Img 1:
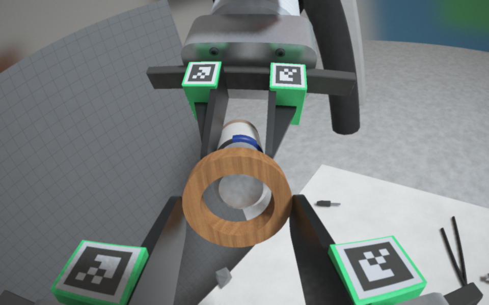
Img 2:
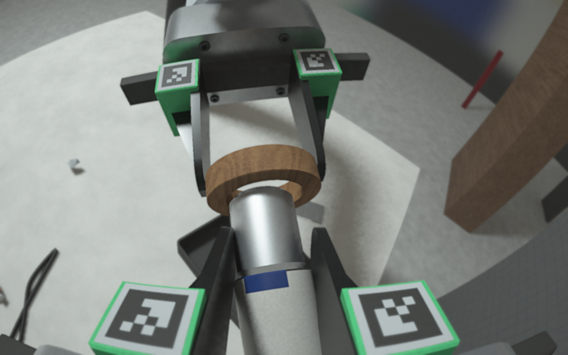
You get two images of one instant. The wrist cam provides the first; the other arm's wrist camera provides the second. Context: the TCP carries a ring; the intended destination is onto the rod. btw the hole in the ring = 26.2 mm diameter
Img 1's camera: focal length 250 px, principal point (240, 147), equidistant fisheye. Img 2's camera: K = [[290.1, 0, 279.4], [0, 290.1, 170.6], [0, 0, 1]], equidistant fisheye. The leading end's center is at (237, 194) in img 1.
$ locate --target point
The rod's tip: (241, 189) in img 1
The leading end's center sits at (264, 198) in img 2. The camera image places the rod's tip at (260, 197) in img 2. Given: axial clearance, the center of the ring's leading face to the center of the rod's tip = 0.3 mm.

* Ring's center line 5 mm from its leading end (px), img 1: (237, 201)
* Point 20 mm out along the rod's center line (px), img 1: (242, 221)
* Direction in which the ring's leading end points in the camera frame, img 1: [-0.03, -0.35, 0.94]
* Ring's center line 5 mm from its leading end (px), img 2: (262, 184)
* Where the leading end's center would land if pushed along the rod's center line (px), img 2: (265, 198)
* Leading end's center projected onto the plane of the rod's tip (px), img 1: (237, 194)
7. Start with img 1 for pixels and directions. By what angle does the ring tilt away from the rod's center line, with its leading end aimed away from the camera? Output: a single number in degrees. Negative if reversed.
0
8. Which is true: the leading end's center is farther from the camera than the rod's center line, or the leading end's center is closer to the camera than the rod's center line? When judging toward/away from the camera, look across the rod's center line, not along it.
Farther
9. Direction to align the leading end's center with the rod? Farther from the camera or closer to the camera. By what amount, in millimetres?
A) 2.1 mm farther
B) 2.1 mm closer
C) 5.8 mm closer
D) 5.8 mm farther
B
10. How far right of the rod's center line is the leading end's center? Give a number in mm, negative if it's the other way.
-1.6
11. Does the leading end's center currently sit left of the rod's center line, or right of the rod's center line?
Left
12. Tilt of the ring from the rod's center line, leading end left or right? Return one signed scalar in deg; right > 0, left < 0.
0
